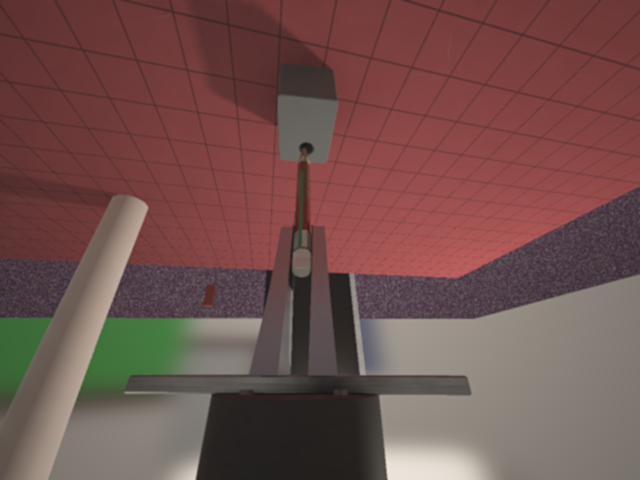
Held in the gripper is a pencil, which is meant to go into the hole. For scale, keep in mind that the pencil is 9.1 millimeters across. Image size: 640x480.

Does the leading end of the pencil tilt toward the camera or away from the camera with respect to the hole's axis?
away
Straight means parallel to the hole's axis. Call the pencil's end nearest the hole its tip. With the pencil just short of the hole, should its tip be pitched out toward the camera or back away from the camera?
Out toward the camera
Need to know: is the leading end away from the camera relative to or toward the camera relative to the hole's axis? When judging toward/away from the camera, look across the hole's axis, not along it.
toward
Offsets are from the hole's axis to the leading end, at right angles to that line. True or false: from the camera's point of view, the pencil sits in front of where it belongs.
True
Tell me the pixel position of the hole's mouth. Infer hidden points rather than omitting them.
x=306, y=149
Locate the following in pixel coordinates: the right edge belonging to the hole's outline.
x=313, y=149
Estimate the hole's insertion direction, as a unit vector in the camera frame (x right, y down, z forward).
[-0.04, -0.87, 0.49]
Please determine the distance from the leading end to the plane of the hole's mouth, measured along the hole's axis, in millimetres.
19.0
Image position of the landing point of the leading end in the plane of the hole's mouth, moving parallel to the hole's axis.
x=304, y=131
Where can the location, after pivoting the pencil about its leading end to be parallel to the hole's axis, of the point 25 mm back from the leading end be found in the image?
x=304, y=168
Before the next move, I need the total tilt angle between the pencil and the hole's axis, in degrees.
11
